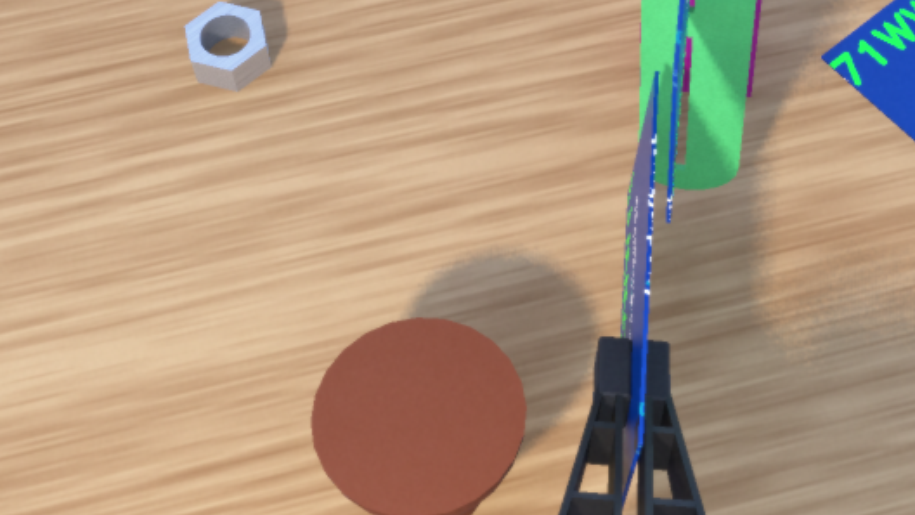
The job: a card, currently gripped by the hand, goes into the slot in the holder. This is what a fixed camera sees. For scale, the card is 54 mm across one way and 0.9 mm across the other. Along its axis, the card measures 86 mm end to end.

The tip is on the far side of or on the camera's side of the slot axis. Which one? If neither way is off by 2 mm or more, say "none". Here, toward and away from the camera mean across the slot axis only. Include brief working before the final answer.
Tip at [642, 134], slot at [681, 106]
Gap along the axis ≈ 5.4 mm
Pushed straight in, it lands at [644, 114]
Its miss has a component of 11.2 px away from the camera
Scale that way ≈ 2.35 px/mm
Offset = 11.2 / 2.35 = 4.8 mm
=> Far side
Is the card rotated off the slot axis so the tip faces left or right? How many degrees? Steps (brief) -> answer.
Tip at [642, 134]
50 mm back along its center line: [633, 334]
If it were straight, that would be at [623, 333]
The difference has a component of 10.0 px right
At about 4.68 px/mm, that's 10.0 / 4.68 = 2.1 mm
Its tail end leans asin(2.1 / 50) = 2° that way, so its tip points left
=> 2 degrees left
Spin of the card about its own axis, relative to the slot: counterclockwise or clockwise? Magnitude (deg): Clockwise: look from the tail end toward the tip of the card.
6 degrees clockwise
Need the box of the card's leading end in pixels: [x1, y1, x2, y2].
[628, 73, 658, 190]
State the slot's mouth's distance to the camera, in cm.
43.9 cm
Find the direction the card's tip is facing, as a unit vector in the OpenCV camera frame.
[0.04, -0.84, 0.54]
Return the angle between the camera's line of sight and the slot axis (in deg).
57
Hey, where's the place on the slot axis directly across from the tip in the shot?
[679, 127]
